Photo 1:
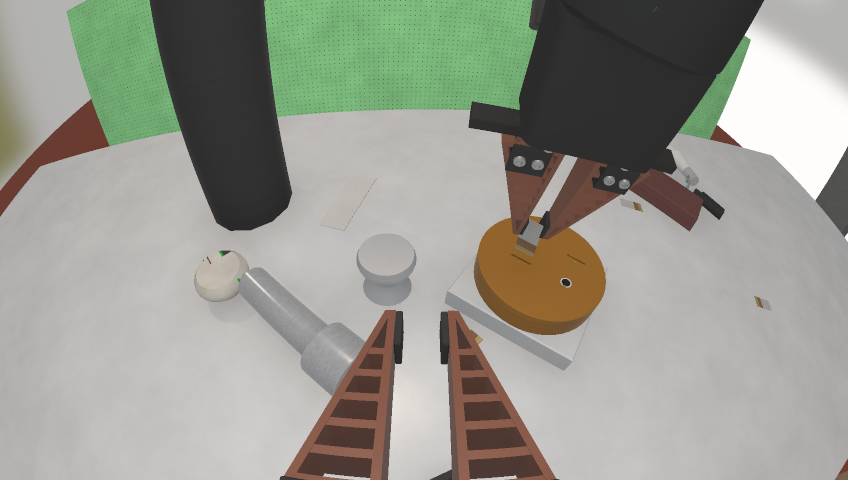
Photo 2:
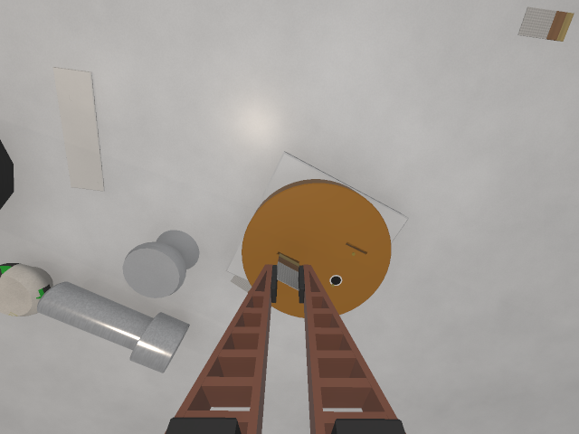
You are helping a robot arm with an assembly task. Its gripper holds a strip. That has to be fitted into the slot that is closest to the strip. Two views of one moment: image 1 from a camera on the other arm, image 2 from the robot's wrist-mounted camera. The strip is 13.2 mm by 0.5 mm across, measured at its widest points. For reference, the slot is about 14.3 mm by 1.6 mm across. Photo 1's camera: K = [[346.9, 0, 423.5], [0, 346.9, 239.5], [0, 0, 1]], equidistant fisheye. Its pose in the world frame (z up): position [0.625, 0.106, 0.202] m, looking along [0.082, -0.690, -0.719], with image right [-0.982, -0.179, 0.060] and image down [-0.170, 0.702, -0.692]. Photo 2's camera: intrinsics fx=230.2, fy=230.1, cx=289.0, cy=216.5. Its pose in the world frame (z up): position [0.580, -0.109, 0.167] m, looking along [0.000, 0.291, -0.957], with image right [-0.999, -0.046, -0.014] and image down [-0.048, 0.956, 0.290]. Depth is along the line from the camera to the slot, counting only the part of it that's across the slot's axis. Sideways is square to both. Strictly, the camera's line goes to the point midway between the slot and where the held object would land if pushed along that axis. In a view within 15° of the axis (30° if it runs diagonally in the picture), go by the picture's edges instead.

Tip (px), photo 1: (523, 252)
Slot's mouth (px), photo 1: (520, 258)
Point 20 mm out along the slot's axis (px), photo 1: (529, 236)
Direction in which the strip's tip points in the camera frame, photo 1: [-0.04, 0.70, 0.71]
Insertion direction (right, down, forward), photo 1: [-0.06, 0.69, 0.72]
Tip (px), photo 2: (289, 258)
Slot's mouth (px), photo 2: (288, 258)
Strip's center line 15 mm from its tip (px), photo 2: (288, 272)
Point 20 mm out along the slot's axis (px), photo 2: (287, 275)
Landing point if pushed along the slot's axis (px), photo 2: (289, 255)
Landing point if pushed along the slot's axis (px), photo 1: (521, 257)
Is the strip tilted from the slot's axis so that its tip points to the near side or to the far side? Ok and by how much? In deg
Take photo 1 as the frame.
0°
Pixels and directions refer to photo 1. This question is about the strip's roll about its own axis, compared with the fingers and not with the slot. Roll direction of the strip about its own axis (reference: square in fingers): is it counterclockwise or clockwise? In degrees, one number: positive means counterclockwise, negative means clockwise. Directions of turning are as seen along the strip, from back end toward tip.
-29
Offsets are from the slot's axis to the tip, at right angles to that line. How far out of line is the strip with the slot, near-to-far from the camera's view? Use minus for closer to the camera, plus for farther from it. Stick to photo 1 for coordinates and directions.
+2 mm
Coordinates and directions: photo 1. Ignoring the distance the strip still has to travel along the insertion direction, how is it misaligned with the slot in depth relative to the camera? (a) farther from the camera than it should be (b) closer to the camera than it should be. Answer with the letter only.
a
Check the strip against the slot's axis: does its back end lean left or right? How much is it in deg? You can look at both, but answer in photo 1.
2° left
